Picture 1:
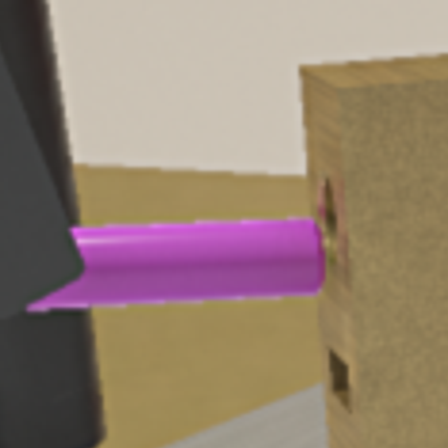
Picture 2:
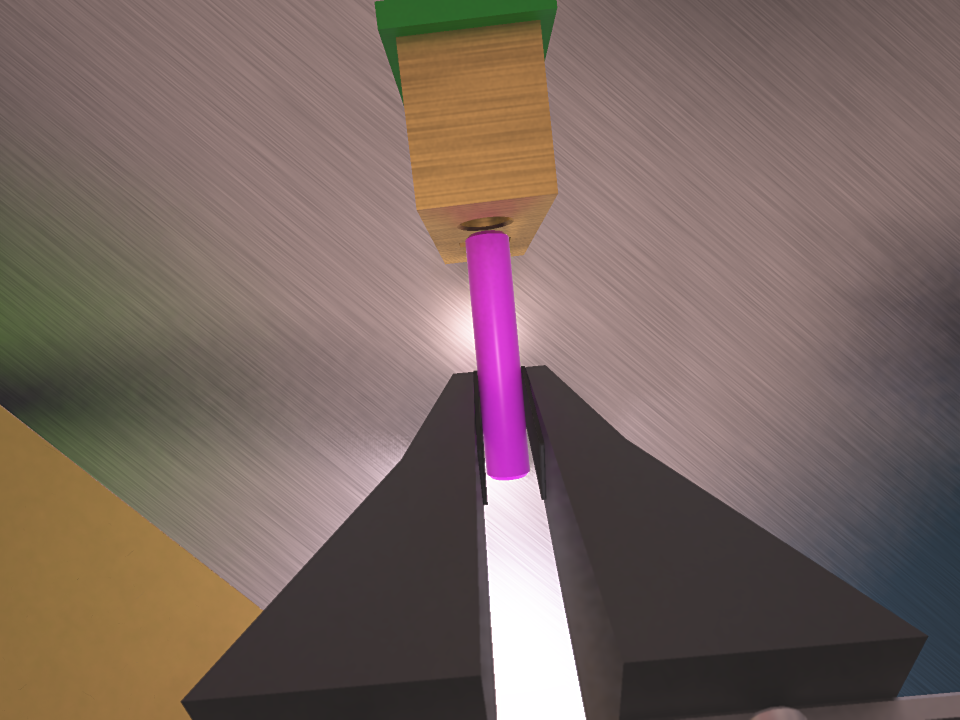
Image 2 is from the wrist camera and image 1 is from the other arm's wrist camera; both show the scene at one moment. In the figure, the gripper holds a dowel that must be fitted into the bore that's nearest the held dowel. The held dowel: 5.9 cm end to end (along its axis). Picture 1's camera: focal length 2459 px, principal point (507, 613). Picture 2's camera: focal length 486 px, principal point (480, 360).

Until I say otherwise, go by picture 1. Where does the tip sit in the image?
(319, 256)

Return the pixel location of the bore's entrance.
(327, 217)

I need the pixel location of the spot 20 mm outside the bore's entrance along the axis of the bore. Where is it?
(182, 231)

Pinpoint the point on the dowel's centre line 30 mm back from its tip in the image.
(100, 266)

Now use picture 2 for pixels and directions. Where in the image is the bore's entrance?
(485, 224)

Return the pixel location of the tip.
(486, 235)

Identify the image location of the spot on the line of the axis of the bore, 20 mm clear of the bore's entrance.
(495, 310)

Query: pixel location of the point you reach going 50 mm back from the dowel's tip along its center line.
(505, 440)

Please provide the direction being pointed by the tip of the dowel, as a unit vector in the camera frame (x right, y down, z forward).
[-0.09, -1.00, -0.01]

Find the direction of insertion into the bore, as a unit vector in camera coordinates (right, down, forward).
[-0.11, -0.99, -0.06]

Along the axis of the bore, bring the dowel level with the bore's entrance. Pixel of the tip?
(485, 228)

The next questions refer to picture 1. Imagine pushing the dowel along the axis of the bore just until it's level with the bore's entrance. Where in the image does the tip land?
(330, 255)

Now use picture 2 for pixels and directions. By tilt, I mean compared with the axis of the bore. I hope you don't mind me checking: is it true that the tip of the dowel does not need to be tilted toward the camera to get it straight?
No

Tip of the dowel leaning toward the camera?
No

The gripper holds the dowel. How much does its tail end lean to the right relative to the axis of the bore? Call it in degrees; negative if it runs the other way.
-1

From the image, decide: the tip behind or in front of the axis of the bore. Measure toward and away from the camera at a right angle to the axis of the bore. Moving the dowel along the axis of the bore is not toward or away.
Behind

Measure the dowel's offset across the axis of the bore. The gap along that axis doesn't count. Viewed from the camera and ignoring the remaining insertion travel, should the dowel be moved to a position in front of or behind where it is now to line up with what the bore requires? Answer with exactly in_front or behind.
in_front

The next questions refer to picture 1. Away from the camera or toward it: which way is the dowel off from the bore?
away

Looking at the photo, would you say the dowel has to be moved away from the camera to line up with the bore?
No
